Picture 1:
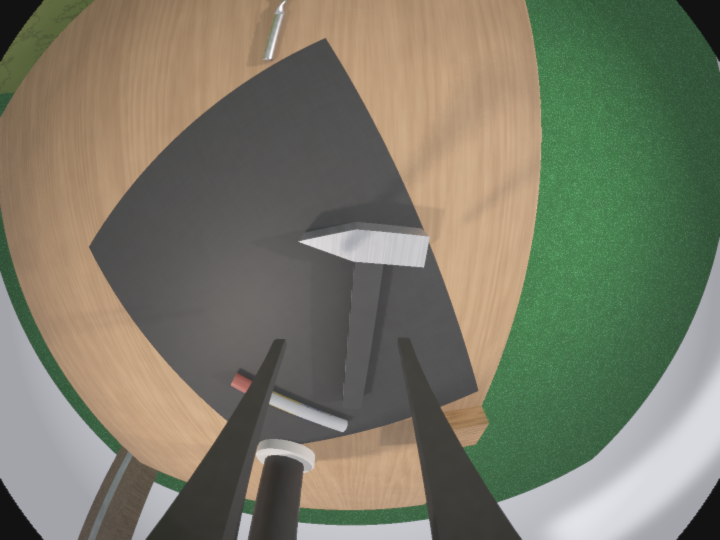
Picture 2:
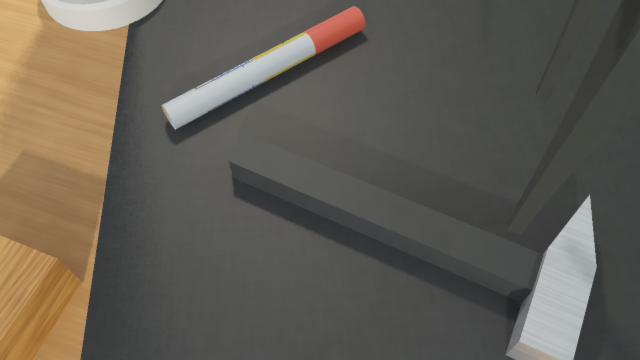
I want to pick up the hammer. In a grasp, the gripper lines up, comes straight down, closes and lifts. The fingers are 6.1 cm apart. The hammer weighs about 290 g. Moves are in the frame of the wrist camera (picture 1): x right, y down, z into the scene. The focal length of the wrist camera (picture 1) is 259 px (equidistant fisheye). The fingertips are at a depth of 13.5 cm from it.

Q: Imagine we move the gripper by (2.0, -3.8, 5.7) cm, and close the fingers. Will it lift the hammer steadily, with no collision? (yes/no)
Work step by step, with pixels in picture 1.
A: Open fingertips: (331, 271) and (413, 270)
Their height above the table: 0.7 cm
Way in: clear.
The fingers overlap it by 1.0 cm from their tips.
Width at the pads: 1.9 cm
Once gripped, the pads press on it head-on.
Weight: about 290 g
Center of mass: (372, 256), 1.3 cm horizontally from the middle of where it's gripped
The pads can hold that.
Answer: yes

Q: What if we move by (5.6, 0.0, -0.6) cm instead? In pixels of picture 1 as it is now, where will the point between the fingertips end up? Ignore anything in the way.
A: (447, 343)

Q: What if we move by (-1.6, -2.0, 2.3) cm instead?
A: (317, 300)
